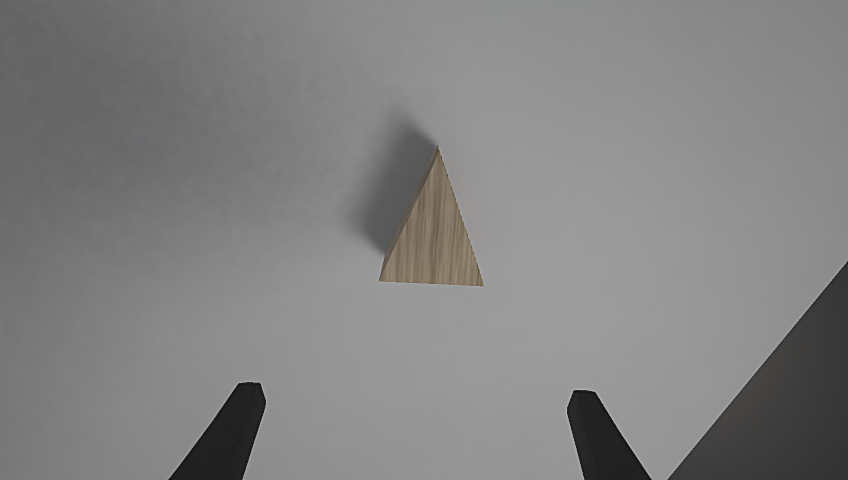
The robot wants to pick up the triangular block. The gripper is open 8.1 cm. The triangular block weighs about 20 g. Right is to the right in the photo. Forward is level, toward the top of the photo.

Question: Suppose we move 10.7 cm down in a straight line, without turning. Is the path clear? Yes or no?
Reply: No
